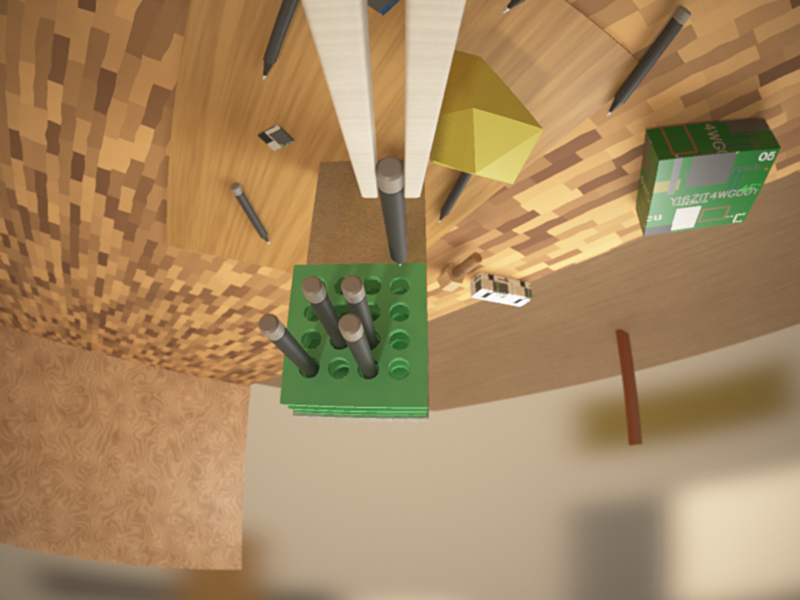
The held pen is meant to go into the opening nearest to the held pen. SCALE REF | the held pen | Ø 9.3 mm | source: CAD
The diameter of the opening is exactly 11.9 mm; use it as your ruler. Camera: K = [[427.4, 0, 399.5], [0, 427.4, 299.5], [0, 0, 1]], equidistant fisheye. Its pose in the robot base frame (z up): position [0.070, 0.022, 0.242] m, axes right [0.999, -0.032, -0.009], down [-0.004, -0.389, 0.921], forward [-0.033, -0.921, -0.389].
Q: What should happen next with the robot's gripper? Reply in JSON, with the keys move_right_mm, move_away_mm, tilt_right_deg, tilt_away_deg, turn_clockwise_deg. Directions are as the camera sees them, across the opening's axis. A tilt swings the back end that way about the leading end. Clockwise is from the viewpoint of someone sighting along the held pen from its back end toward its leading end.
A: {"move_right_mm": -1.2, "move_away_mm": 0.0, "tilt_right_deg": 1, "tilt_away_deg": 11, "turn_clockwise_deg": 0}
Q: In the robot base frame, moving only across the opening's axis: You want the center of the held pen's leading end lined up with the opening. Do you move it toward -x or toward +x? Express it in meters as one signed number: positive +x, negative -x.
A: -0.0012
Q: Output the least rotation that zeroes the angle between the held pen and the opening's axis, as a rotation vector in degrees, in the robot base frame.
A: [-11, 0, 0]
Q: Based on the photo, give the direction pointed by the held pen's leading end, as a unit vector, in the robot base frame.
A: [0.00, -0.98, -0.19]
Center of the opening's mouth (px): (399, 285)
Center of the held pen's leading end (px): (400, 264)
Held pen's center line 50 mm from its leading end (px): (396, 232)
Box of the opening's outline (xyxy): [390, 276, 409, 294]
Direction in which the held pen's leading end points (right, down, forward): [0.03, 0.21, 0.98]
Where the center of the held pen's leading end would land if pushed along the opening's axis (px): (401, 285)
